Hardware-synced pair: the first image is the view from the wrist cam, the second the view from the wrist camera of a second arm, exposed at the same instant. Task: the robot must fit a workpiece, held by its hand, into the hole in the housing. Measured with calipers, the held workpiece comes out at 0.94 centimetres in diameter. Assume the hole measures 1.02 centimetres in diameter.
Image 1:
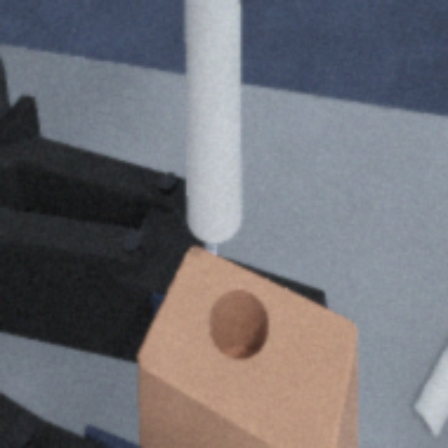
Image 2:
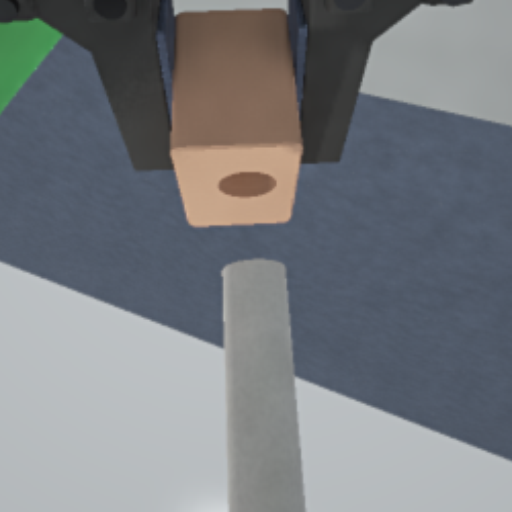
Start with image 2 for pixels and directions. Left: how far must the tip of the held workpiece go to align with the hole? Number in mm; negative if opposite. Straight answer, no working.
0
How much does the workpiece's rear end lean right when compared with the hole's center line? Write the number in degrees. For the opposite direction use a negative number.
0
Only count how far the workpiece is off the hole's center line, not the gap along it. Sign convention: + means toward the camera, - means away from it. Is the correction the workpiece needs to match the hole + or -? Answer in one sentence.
The correction is -.
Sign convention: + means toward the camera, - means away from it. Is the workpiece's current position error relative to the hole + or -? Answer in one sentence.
The error is +.
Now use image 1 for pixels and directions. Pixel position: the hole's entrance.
(239, 323)
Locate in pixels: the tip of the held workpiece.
(214, 215)
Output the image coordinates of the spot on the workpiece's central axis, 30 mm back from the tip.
(212, 41)
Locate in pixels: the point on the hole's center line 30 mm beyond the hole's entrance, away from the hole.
(237, 145)
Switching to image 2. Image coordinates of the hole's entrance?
(247, 185)
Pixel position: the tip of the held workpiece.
(253, 269)
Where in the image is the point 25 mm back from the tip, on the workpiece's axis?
(264, 466)
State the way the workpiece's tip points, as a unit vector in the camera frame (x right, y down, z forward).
[-0.05, -0.85, 0.53]
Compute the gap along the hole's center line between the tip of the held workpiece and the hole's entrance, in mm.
16 mm
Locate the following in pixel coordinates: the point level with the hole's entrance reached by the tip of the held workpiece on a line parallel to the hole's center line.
(248, 173)
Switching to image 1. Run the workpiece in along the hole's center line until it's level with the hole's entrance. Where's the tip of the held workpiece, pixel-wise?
(215, 308)
